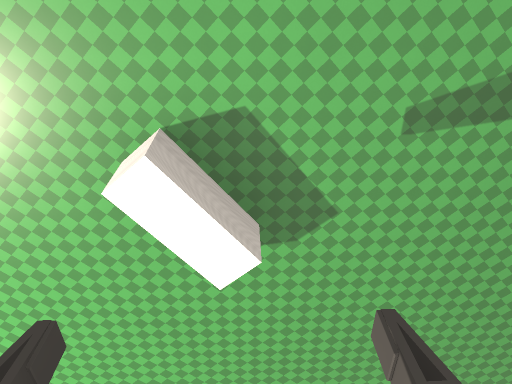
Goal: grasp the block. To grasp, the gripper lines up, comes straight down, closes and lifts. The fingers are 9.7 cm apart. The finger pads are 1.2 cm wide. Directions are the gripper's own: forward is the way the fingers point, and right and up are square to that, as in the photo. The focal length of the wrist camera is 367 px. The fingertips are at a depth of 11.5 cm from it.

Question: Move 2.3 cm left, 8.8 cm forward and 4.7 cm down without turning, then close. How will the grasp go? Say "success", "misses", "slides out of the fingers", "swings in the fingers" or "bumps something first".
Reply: slides out of the fingers

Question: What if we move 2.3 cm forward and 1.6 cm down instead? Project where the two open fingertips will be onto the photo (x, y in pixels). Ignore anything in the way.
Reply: (98, 310) and (349, 302)

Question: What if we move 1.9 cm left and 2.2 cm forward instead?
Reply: (35, 284) and (303, 276)
